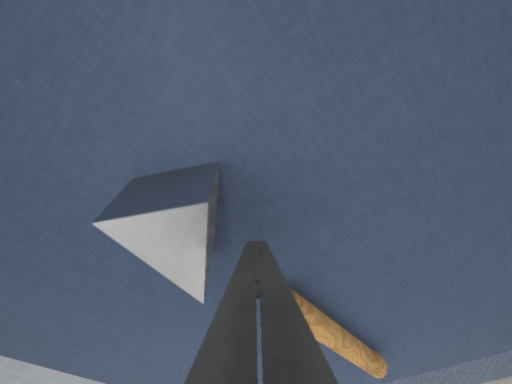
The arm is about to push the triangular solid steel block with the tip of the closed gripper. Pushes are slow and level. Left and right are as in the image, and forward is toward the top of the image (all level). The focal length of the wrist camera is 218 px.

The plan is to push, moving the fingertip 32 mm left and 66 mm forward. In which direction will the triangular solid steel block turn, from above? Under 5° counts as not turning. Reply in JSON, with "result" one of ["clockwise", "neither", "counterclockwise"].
{"result": "counterclockwise"}

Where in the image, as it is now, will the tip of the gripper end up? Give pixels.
(189, 145)

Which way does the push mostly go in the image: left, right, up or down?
up

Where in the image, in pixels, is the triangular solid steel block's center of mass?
(182, 223)

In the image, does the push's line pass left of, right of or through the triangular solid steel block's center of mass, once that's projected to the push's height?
Right of it

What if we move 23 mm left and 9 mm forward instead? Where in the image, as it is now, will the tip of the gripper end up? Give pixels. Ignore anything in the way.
(219, 233)

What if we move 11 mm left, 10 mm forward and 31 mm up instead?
(236, 275)
